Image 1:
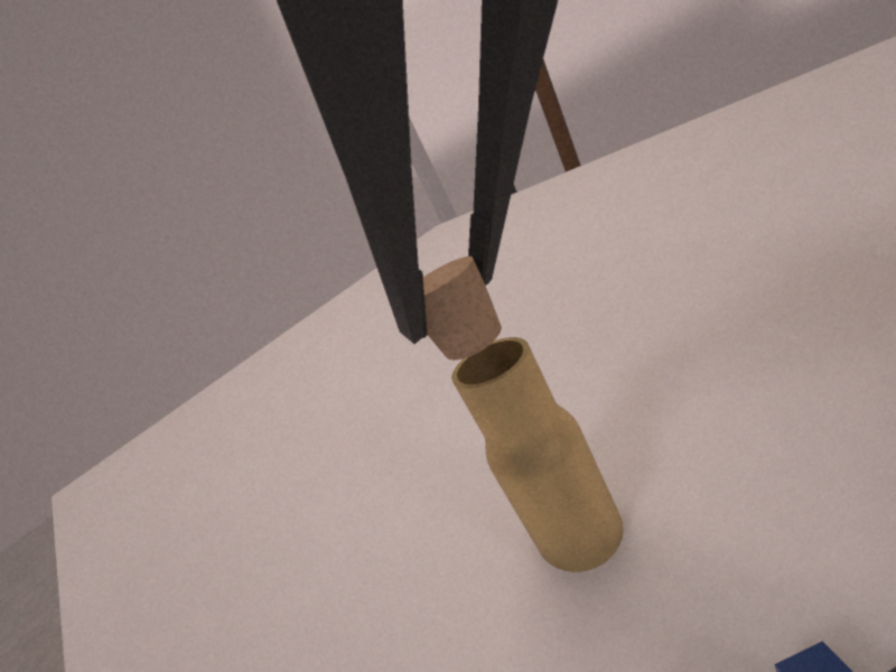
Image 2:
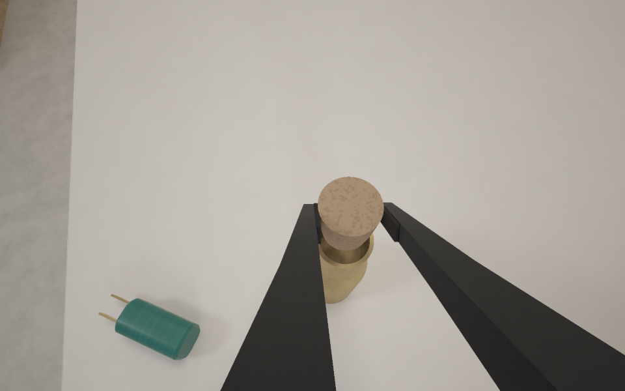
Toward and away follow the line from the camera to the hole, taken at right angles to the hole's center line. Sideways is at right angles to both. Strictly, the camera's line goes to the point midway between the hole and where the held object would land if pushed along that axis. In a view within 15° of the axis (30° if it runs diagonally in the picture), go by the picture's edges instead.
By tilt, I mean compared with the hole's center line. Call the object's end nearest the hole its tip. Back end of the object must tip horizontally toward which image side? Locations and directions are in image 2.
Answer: Right
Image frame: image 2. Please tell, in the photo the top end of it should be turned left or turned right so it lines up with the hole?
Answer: right
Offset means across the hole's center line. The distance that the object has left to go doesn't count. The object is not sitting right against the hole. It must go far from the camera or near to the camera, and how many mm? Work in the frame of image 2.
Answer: Near to the camera, by 2 mm.
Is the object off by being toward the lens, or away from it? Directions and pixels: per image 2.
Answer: Away from the lens, 2 mm.
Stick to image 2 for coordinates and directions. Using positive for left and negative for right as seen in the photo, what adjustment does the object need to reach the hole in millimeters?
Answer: -2 mm
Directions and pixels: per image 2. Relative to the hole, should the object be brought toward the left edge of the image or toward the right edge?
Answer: It should be brought toward the right edge.
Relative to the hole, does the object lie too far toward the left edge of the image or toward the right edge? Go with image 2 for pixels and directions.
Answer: It lies too far toward the left edge.
